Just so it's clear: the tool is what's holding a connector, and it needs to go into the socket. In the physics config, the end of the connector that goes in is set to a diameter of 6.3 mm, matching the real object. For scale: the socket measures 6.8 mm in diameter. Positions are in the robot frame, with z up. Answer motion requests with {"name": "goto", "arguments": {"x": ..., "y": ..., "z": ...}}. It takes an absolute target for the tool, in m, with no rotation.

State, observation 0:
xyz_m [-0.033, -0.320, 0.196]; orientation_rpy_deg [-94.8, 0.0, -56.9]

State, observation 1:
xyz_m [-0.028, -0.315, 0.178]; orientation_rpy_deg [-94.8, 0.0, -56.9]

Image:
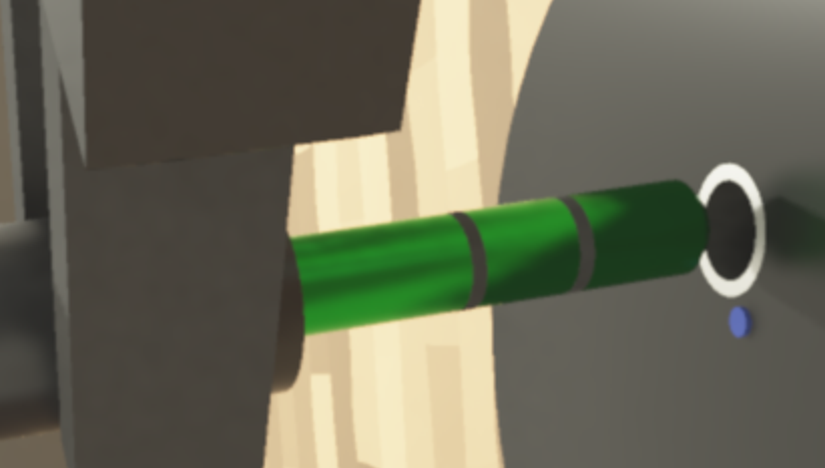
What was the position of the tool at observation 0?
[-0.033, -0.320, 0.196]

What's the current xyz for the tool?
[-0.028, -0.315, 0.178]

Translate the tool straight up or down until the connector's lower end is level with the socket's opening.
{"name": "goto", "arguments": {"x": -0.028, "y": -0.315, "z": 0.175}}
